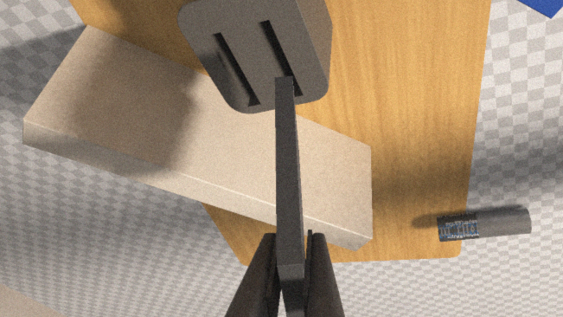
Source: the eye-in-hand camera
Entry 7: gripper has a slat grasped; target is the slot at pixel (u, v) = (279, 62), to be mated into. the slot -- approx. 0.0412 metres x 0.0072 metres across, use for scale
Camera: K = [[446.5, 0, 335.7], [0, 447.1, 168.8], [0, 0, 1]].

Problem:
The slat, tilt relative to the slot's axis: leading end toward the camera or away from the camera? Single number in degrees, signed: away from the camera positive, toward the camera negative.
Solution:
+4

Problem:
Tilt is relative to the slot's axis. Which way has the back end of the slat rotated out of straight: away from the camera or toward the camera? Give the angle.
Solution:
Toward the camera, 4°

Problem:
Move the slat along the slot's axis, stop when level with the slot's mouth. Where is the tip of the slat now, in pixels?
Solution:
[294, 75]

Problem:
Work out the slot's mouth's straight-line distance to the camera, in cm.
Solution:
20.3 cm

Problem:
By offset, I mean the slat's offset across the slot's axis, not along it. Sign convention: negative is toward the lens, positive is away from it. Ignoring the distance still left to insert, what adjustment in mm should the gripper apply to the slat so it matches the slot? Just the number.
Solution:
-5.5

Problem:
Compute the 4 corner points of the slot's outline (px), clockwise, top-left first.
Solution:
[252, 23], [269, 19], [303, 95], [289, 98]

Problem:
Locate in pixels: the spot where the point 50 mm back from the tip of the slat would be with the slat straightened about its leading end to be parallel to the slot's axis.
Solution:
[272, 219]

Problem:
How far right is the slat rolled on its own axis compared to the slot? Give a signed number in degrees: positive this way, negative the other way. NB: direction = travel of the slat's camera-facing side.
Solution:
+17

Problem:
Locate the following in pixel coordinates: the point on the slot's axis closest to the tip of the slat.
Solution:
[272, 104]

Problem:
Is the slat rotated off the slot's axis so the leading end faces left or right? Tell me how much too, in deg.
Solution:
left, 7 degrees

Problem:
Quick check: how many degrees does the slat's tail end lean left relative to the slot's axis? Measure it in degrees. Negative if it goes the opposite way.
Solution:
-7

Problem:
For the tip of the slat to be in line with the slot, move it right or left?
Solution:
left

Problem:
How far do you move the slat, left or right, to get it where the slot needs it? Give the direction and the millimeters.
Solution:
7.1 mm left

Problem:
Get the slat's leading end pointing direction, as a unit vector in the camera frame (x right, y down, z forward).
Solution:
[-0.10, -0.74, 0.66]

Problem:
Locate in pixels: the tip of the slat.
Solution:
[287, 117]

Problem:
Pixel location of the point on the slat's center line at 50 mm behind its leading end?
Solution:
[291, 215]
